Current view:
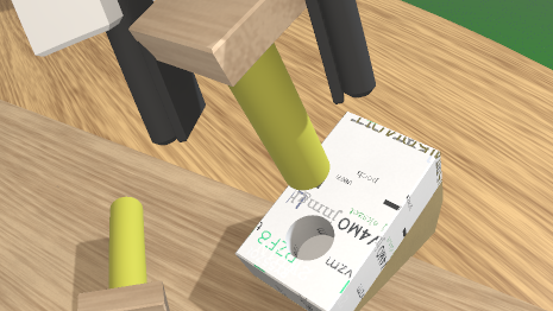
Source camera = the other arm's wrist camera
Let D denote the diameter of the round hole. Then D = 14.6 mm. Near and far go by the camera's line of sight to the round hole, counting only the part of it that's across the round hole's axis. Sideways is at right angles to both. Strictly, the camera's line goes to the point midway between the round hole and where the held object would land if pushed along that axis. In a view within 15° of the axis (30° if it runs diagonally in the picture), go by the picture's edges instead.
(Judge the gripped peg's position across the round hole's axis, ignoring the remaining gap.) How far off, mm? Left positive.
-7.3 mm
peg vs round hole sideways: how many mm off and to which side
7.3 mm, right
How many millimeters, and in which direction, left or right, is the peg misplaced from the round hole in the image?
7.3 mm, right
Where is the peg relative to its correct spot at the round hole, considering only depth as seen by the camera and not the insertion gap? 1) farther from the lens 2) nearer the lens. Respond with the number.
1
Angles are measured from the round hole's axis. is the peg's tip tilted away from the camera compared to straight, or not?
no
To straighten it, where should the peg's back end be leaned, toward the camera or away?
It should be leaned toward the camera.
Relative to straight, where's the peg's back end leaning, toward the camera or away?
It's leaning away from the camera.
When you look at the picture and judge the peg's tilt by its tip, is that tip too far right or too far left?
The tip is too far right.
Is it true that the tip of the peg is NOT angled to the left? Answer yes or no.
yes
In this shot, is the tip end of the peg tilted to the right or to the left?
It's tilted to the right.
